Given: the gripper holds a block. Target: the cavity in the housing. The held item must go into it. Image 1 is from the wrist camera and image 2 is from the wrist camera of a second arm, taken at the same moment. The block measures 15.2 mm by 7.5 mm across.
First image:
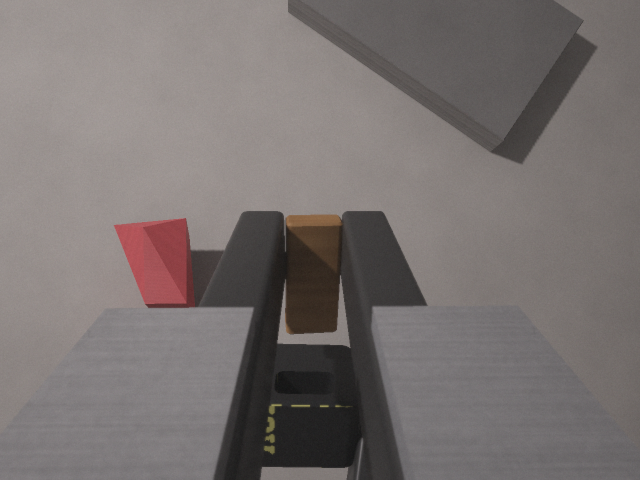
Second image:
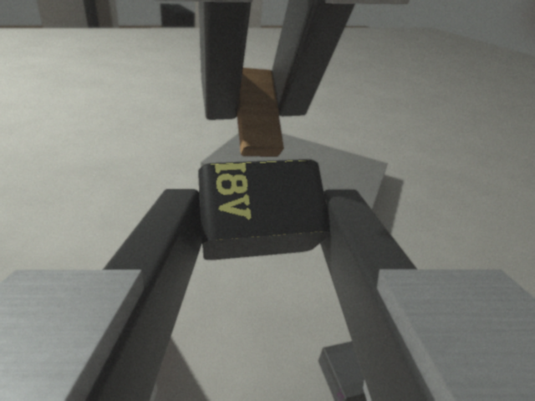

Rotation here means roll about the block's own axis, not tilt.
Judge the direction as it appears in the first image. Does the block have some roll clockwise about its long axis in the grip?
no
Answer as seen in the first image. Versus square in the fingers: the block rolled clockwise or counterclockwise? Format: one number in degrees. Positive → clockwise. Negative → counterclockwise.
-7
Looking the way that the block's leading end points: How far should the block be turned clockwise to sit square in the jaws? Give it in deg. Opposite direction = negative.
7
